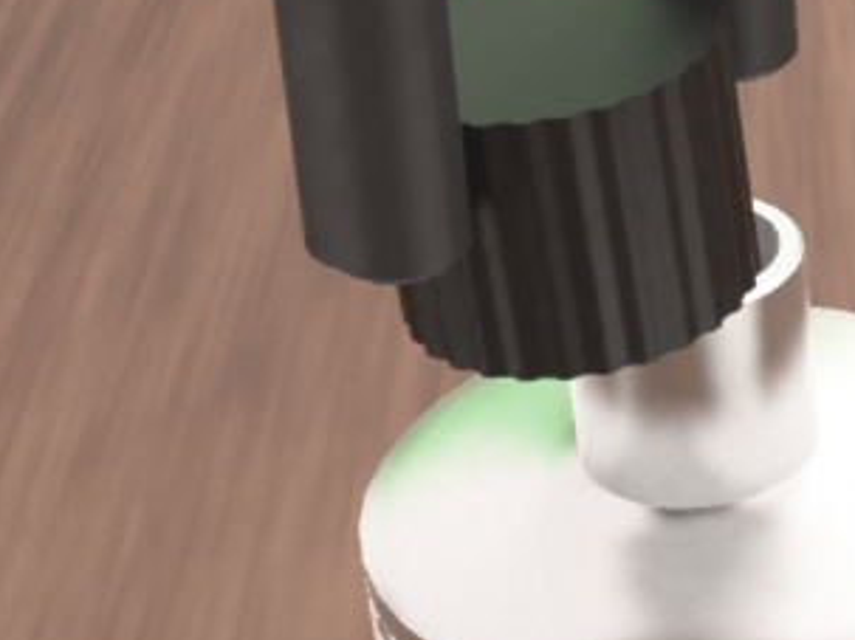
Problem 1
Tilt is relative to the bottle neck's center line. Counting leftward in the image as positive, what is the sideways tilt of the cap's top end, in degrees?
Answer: 2°
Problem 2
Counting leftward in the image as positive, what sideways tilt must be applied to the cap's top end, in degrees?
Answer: -2°
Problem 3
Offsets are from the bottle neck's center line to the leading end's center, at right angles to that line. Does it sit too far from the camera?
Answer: No.
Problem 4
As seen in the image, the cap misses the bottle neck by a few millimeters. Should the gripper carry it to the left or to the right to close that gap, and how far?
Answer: To the right, 7.8 mm
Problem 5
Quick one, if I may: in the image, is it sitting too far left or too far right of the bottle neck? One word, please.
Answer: left
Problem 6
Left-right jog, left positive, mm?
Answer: -7.8 mm
